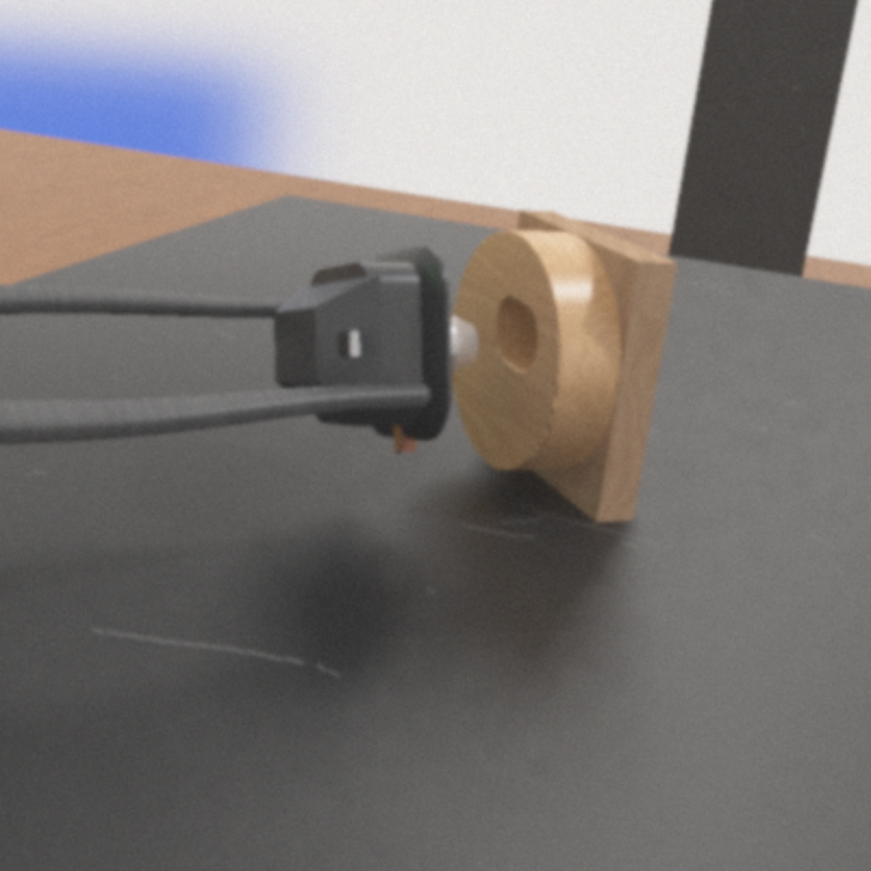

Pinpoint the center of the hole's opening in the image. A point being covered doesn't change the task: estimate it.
[515, 333]

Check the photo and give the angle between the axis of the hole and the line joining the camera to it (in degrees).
62°

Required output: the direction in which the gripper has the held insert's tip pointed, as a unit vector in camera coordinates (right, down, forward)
[0.90, -0.02, 0.44]

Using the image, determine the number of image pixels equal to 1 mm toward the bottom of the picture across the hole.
3.4

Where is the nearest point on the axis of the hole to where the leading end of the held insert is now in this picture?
[466, 333]

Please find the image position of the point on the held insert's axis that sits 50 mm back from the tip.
[301, 346]

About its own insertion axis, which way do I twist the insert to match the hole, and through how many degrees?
Clockwise, through 18 degrees.

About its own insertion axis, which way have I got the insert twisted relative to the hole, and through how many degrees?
Counterclockwise, through 18 degrees.

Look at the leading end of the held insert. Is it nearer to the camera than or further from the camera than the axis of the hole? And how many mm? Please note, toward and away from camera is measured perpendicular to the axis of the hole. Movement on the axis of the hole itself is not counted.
further, 1 mm

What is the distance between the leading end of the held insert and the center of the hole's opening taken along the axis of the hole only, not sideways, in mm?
16 mm

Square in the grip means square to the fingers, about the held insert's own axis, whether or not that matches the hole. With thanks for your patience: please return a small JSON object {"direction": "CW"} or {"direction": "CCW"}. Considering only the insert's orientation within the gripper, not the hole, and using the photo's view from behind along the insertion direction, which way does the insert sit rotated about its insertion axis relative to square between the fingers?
{"direction": "CCW"}

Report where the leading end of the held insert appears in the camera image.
[465, 344]

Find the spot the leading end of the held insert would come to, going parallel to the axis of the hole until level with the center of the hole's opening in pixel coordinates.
[513, 343]
